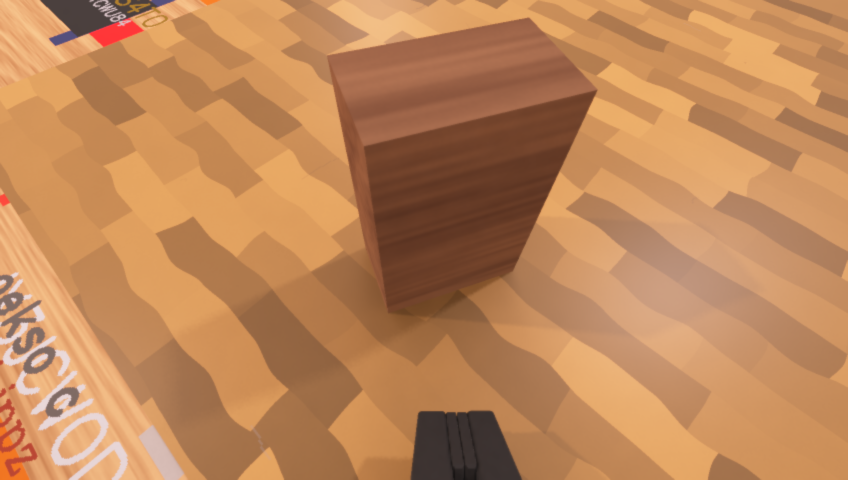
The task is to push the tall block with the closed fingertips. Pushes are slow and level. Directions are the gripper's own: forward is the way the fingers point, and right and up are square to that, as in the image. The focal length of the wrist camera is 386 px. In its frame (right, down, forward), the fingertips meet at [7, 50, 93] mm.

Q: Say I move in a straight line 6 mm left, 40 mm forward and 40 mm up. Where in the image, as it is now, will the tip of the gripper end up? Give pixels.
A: [428, 245]

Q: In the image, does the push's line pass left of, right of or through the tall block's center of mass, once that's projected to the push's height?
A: Left of it

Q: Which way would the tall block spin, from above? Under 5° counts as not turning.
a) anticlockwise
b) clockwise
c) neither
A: b

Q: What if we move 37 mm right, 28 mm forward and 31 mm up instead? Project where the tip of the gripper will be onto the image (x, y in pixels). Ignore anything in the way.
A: [572, 287]
